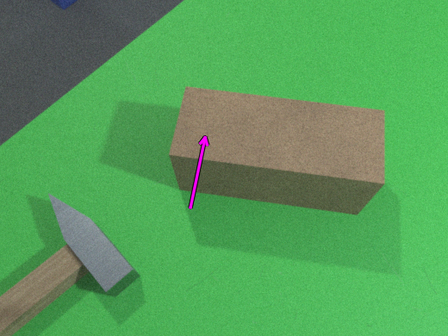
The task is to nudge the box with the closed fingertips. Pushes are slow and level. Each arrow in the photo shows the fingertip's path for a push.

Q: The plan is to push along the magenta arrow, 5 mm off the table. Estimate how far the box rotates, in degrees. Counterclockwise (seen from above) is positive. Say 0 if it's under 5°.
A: -30
